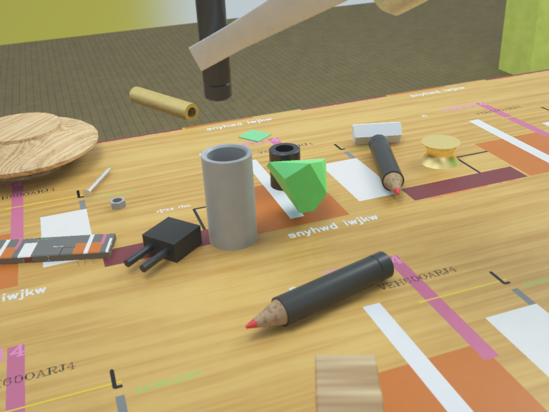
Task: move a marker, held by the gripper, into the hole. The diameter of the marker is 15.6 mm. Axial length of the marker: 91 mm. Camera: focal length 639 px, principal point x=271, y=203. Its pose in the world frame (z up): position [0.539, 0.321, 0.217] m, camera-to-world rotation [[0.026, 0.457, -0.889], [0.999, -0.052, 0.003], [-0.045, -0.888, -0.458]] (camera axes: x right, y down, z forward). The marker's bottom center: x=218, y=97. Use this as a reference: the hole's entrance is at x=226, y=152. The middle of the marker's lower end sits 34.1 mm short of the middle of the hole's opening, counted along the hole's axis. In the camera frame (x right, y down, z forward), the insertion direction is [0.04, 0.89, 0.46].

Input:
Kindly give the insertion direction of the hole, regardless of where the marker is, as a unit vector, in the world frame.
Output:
[0.00, 0.00, -1.00]

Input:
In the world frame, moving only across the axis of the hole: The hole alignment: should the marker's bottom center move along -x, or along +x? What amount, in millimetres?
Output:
-x, 1.1 mm

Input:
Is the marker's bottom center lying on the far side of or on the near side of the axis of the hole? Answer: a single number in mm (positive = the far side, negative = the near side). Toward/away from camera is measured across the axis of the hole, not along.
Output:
-1.0

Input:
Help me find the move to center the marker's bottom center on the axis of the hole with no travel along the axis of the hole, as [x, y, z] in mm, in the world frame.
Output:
[-1.1, 1.7, 0.0]

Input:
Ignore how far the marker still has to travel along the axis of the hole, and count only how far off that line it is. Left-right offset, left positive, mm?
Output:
1.8 mm

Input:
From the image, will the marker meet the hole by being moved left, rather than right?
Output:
No

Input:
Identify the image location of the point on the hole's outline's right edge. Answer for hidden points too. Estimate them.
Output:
x=246, y=151

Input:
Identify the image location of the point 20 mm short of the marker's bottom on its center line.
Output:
x=215, y=61

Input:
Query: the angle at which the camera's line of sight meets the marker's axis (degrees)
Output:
72.5°

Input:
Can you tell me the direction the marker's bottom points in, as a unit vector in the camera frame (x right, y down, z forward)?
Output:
[0.04, 0.89, 0.46]

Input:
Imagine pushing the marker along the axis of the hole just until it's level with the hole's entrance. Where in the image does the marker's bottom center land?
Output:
x=223, y=153
